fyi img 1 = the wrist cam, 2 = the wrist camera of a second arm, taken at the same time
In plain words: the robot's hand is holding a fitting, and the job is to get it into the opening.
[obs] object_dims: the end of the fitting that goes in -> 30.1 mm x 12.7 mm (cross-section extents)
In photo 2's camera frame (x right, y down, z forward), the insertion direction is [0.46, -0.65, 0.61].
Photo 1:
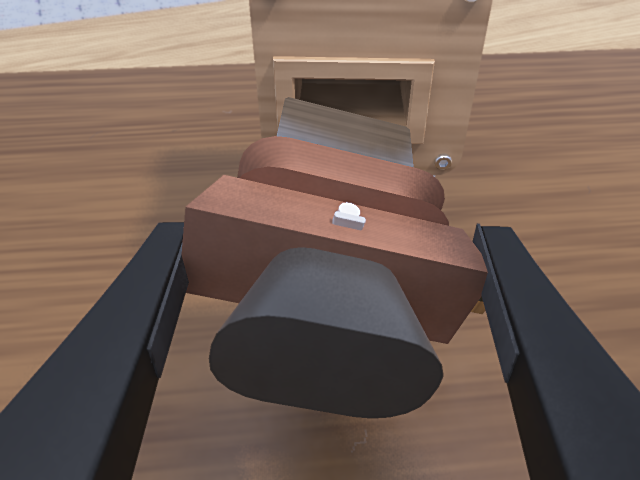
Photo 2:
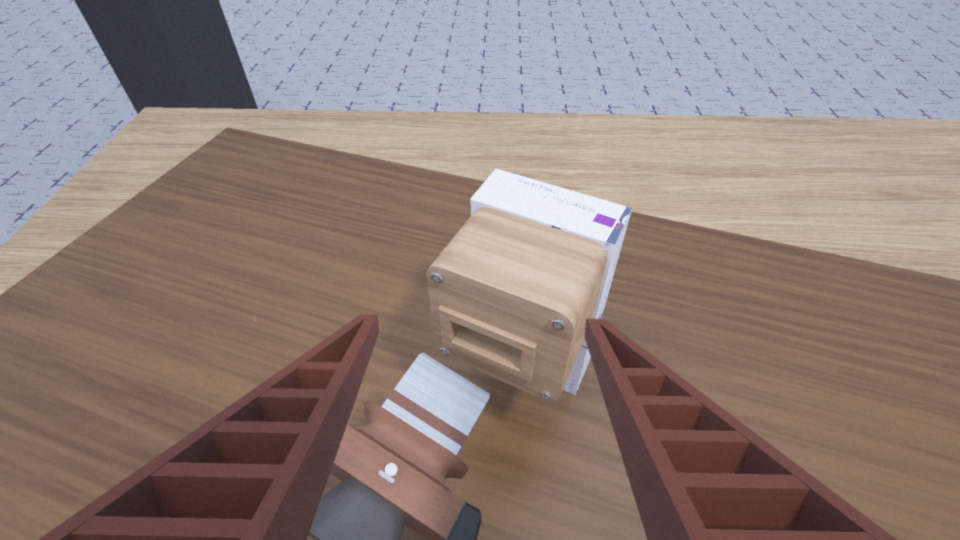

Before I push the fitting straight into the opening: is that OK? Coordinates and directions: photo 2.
No. Tilt the fitting's back end 3 degrees toward the camera, pivoting on its tip. Roll it 14 degrees counterclockwise, as seen from its back end. Shift the fitting 3.6 mm right and 2.3 mm away from the camera. Then slide it straight in.

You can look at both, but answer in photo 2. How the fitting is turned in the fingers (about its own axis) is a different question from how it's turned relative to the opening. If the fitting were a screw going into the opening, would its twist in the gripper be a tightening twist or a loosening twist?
It would be a tightening twist of 14 degrees.

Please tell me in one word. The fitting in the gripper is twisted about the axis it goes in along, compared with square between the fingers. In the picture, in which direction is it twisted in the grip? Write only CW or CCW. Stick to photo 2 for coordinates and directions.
CW

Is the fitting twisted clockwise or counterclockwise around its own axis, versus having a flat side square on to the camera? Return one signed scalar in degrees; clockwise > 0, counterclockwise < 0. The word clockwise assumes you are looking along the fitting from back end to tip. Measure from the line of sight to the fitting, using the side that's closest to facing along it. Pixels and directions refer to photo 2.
-5

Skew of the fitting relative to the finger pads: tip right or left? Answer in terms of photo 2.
right
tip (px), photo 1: [341, 133]
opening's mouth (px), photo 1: [352, 104]
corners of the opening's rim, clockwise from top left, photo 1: [294, 79], [411, 81], [406, 127], [296, 126]
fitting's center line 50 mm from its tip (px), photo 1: [331, 290]
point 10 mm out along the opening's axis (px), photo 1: [352, 123]
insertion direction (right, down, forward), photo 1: [0.02, -0.67, 0.74]
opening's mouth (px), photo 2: [484, 346]
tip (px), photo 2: [453, 379]
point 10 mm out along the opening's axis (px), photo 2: [473, 365]
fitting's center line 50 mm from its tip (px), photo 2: [373, 503]
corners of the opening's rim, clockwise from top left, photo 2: [450, 321], [521, 350], [519, 370], [452, 341]
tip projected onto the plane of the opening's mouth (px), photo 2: [478, 338]
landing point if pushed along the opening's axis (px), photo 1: [342, 93]

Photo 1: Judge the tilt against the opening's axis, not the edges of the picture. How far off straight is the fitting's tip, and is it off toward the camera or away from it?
2°, toward the camera

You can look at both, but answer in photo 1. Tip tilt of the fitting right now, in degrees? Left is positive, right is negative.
-2°
